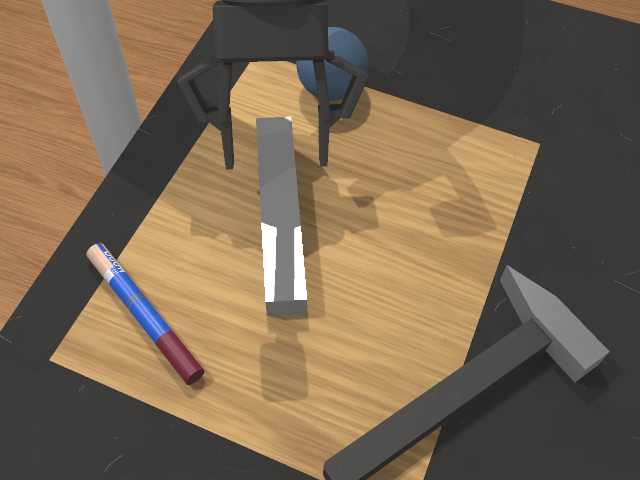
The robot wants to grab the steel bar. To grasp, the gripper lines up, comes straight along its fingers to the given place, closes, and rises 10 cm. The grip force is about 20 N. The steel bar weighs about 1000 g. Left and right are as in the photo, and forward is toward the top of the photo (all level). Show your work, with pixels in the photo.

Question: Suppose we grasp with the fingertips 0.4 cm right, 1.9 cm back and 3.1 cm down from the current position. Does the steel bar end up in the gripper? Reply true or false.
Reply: Open fingertips: [239, 206] and [323, 203]
Their height above the table: 1.3 cm
Way in: clear.
The fingers overlap it by 2.0 cm from their tips.
Width at the pads: 3.1 cm
Once gripped, the pads press on it head-on.
Weight: about 1000 g
Center of mass: [279, 209]
The pads can hold that.
Answer: true
